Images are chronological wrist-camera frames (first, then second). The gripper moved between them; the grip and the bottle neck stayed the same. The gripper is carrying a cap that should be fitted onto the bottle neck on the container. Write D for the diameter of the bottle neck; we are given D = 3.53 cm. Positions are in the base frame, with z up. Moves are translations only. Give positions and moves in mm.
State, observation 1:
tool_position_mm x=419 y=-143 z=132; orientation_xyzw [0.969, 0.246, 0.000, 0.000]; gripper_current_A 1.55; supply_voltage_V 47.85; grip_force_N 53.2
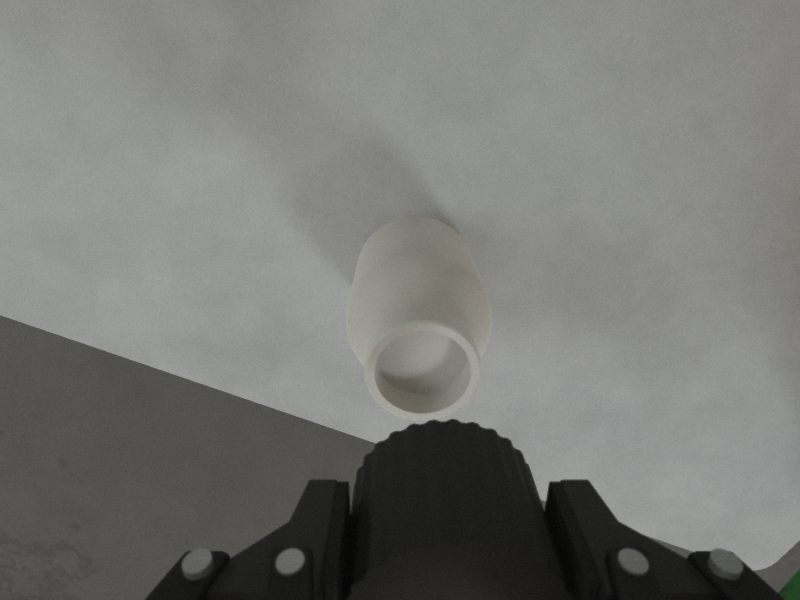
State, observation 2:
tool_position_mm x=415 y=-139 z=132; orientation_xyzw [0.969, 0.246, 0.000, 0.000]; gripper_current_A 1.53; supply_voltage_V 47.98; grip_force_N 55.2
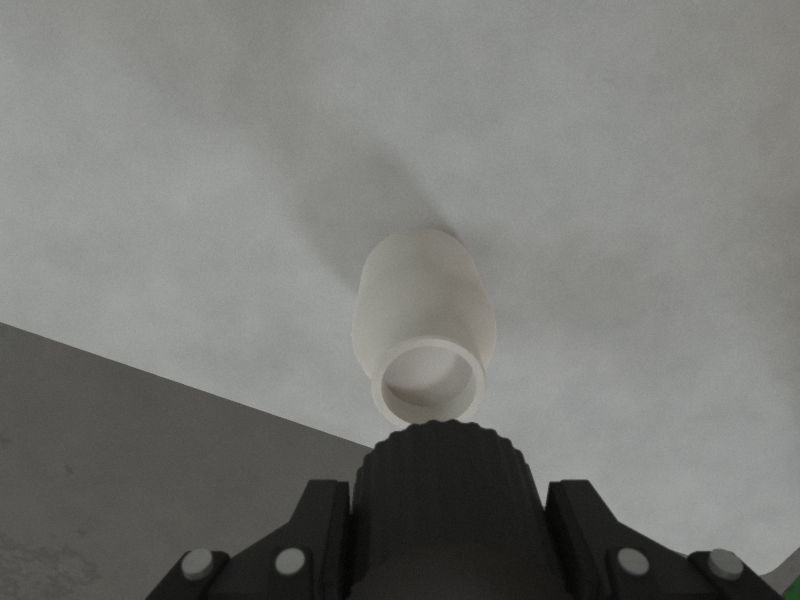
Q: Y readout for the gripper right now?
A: -139

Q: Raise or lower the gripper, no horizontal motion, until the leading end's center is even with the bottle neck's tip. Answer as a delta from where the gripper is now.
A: x=0 y=0 z=-40
